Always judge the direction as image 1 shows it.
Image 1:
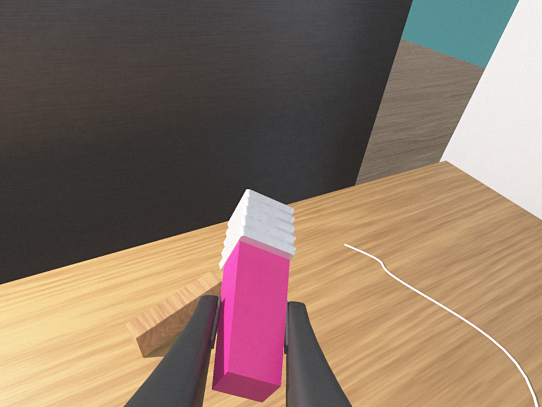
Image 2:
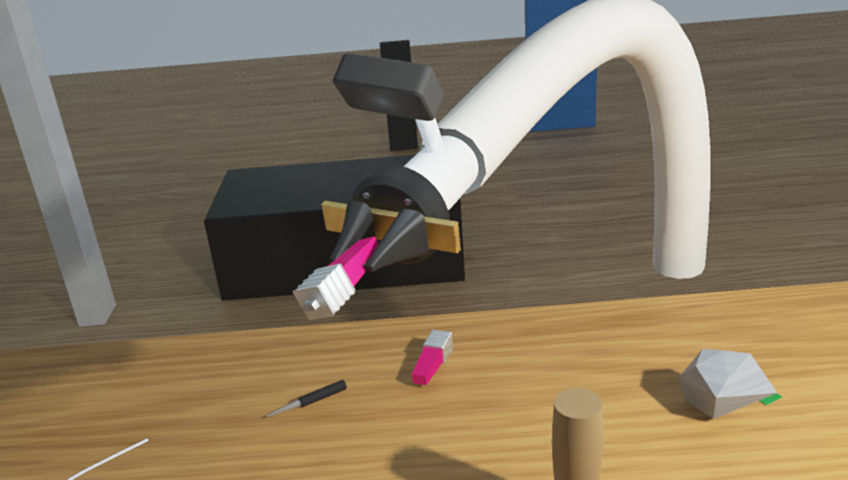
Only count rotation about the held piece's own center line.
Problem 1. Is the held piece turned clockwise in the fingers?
yes

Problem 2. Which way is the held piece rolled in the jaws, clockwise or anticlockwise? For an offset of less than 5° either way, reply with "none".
clockwise
